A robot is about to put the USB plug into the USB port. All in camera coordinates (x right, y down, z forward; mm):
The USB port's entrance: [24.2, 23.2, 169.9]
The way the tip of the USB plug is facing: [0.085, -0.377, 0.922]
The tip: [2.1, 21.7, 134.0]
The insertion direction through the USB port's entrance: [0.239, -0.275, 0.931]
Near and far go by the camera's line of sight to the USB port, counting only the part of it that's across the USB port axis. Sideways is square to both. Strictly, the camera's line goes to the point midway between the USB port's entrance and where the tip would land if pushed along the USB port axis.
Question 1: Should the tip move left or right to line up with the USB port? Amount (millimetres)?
16.2 mm right

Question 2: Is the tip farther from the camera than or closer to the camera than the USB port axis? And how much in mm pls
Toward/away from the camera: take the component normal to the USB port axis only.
7.0 mm closer

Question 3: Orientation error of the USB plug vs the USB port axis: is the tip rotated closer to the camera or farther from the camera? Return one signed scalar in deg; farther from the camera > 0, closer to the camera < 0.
-3

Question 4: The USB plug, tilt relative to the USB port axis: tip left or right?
left
